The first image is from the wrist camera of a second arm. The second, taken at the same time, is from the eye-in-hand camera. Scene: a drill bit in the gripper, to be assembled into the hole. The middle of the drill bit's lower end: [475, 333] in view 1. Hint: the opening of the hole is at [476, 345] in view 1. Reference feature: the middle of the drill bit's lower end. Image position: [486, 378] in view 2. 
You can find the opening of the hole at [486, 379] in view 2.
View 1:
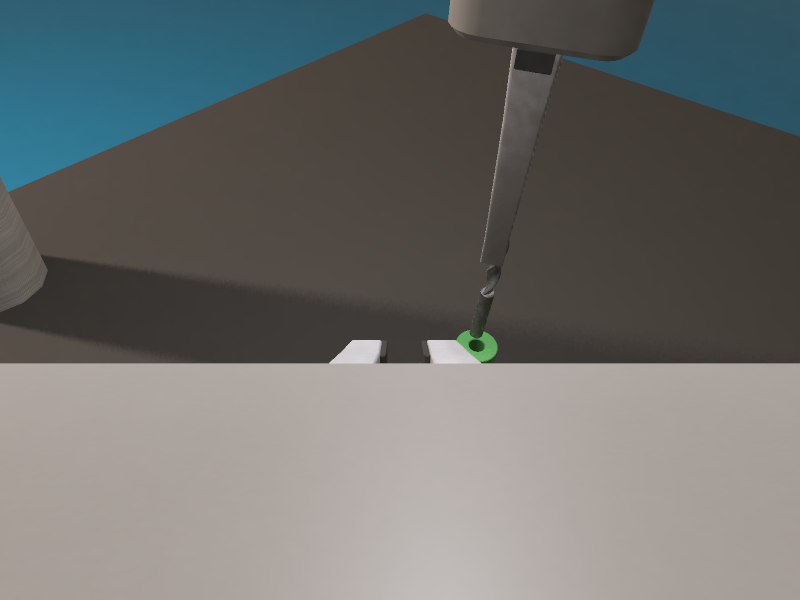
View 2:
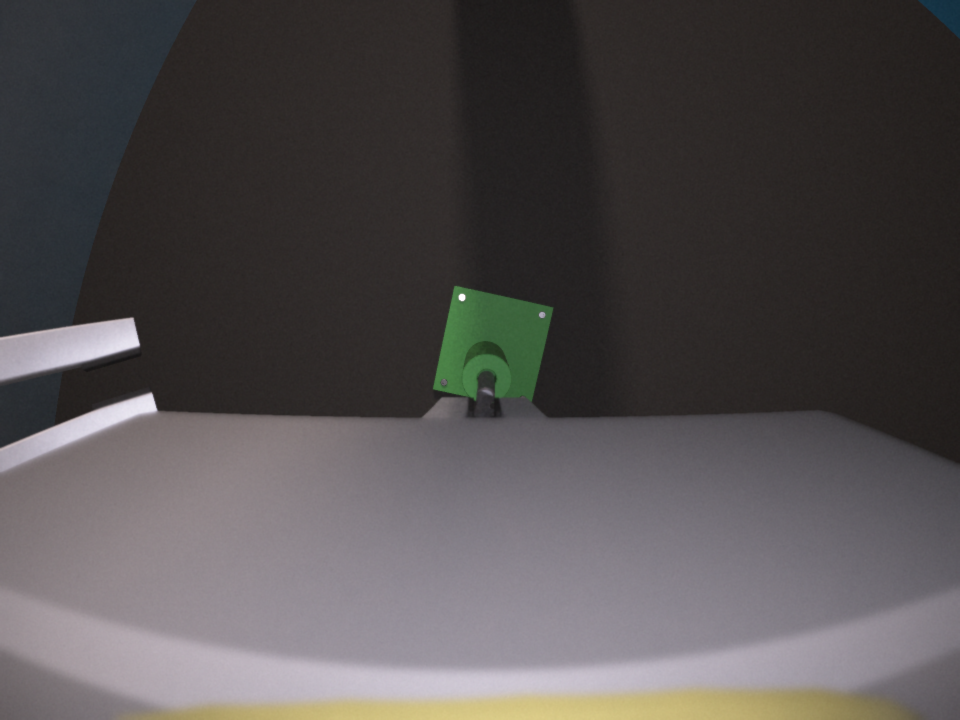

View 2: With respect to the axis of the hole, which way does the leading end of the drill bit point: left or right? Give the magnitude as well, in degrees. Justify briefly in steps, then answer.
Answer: Leading end at [486, 378]
50 mm back along its center line: [485, 408]
If it were straight, that would be at [488, 402]
The difference has a component of 3.1 px left
At about 2.88 px/mm, that's 3.1 / 2.88 = 1.1 mm
Its rear end leans asin(1.1 / 50) = 1° that way, so its leading end points right
Final answer: 1 degree right
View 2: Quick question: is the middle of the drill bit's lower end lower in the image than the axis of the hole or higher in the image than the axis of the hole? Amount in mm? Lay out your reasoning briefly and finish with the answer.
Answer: Leading end at [486, 378], hole at [486, 379]
Gap along the axis ≈ 8.8 mm
Pushed straight in, it lands at [486, 375]
Its miss has a component of 4.0 px up in the image
Scale that way ≈ 2.16 px/mm
Offset = 4.0 / 2.16 = 1.9 mm
Final answer: 1.9 mm higher
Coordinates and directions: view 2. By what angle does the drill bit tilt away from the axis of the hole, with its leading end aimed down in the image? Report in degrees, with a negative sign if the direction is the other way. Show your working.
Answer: Leading end at [486, 378]
50 mm back along its center line: [485, 408]
If it were straight, that would be at [488, 402]
The difference has a component of 6.2 px down in the image
At about 2.81 px/mm, that's 6.2 / 2.81 = 2.2 mm
Its rear end leans asin(2.2 / 50) = 3° that way, so its leading end points up in the image
Final answer: -3
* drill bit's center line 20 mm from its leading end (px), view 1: [482, 309]
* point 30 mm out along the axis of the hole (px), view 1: [485, 307]
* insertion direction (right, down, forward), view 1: [-0.05, 0.70, 0.71]
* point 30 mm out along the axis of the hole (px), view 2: [487, 391]
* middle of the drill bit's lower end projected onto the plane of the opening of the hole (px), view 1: [473, 344]
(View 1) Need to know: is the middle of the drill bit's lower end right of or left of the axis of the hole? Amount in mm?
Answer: 1.8 mm left
